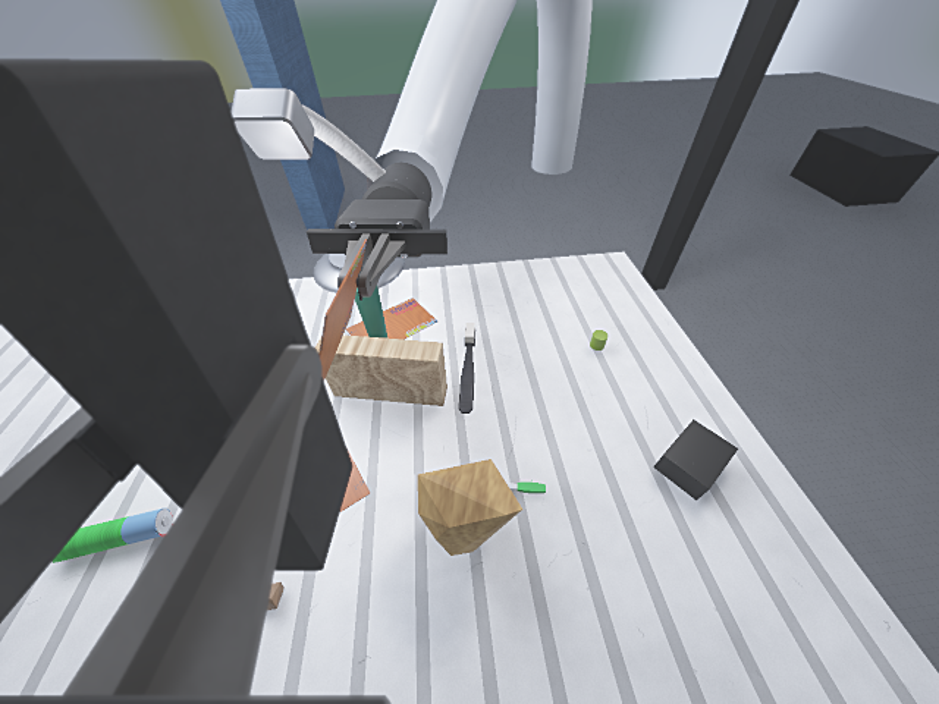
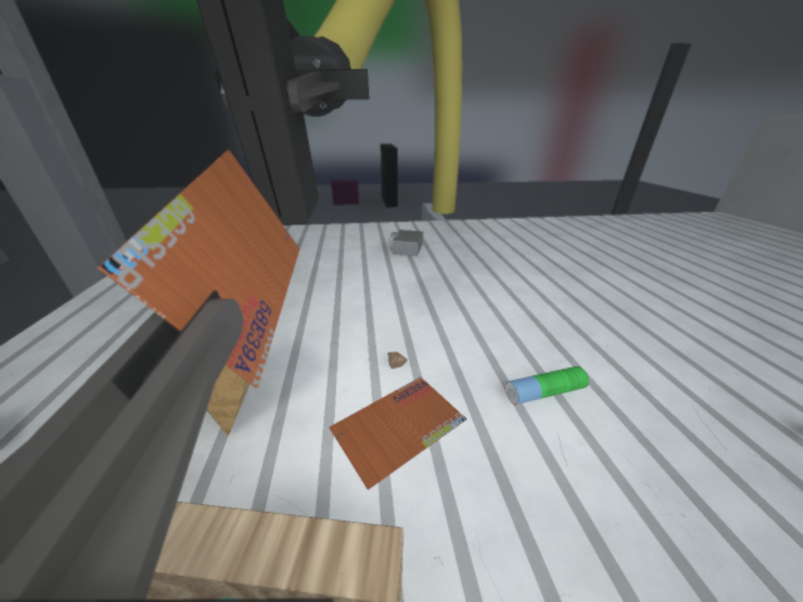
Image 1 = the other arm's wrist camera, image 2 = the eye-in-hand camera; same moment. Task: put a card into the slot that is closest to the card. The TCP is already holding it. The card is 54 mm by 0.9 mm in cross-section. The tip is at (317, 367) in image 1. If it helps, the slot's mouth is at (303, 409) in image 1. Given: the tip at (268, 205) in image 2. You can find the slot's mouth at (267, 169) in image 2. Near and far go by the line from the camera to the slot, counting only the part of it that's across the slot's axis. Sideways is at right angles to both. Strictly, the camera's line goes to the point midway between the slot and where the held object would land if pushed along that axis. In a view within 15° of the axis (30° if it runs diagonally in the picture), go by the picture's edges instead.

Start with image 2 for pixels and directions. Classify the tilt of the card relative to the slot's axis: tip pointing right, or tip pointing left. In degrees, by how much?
Left, 3°
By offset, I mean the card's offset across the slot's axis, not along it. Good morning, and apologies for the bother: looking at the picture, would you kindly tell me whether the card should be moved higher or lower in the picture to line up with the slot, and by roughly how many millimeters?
Higher, by 7.8 mm
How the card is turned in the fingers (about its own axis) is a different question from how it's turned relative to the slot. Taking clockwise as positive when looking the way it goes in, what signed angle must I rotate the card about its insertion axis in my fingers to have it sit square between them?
20°
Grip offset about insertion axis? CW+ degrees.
-20°
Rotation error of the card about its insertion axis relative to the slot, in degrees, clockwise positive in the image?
-20
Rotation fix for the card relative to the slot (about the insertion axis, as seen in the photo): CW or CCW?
CW
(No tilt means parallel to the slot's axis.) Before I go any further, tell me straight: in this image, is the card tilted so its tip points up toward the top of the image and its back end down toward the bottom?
Yes
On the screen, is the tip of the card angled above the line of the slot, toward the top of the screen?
Yes
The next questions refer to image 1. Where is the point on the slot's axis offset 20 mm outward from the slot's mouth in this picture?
(322, 370)
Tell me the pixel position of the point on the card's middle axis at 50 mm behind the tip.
(344, 309)
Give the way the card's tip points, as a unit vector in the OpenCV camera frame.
[0.05, 0.59, -0.81]
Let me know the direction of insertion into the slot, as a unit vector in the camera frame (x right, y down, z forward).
[0.00, 0.63, -0.78]
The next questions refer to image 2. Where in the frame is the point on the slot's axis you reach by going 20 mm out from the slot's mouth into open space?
(255, 181)
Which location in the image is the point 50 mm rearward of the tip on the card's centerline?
(234, 265)
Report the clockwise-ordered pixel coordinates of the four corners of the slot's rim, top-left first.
(251, 113), (254, 113), (281, 214), (278, 214)
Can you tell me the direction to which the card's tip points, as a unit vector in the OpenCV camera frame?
[-0.08, -0.67, 0.74]
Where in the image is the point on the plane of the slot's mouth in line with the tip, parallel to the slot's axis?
(284, 183)
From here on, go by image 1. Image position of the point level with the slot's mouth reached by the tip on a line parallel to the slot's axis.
(289, 424)
